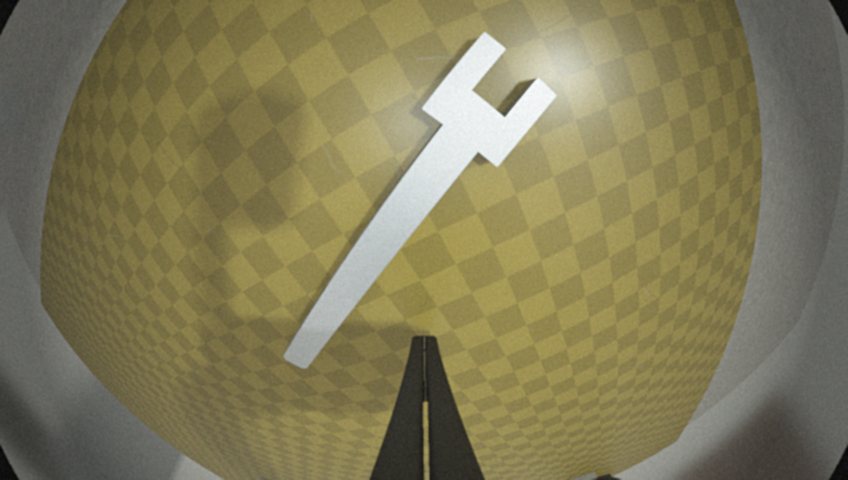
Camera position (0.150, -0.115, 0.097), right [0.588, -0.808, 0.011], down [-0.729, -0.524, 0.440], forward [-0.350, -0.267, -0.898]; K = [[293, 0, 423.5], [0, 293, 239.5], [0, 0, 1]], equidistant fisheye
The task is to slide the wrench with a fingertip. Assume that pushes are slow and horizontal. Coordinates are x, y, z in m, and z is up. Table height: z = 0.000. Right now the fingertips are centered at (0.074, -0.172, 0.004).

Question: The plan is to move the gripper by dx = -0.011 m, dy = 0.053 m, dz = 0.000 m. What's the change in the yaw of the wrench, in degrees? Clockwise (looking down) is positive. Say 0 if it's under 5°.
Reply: 15
